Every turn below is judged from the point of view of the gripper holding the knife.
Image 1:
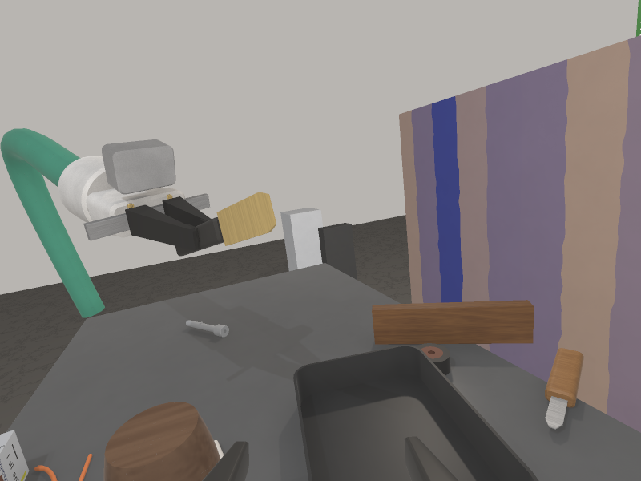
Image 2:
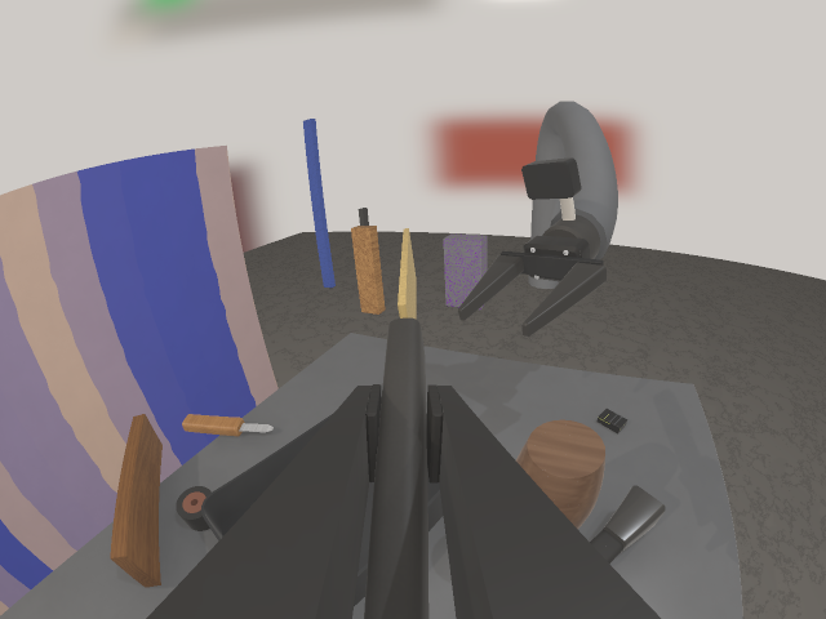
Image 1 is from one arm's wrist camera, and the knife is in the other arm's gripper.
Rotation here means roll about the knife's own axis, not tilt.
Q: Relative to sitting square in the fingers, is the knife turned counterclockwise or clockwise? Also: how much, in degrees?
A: 8° counterclockwise

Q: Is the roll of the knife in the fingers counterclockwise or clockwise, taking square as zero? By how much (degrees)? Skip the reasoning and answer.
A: 8° counterclockwise
